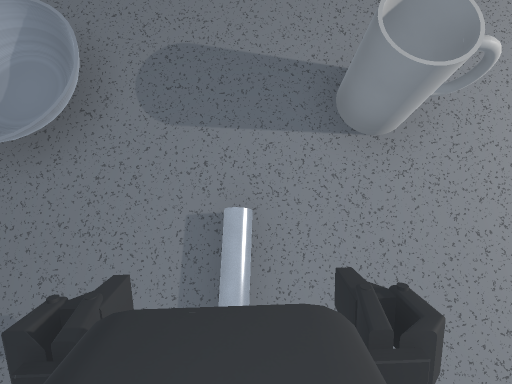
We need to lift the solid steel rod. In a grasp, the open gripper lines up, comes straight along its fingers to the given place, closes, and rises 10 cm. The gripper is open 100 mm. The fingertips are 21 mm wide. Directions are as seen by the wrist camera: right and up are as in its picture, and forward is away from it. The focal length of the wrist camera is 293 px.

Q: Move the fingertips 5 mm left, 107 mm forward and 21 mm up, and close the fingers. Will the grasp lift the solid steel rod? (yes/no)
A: yes

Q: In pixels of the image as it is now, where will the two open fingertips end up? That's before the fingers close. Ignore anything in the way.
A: (178, 226) and (295, 222)

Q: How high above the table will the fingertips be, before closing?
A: 11 mm
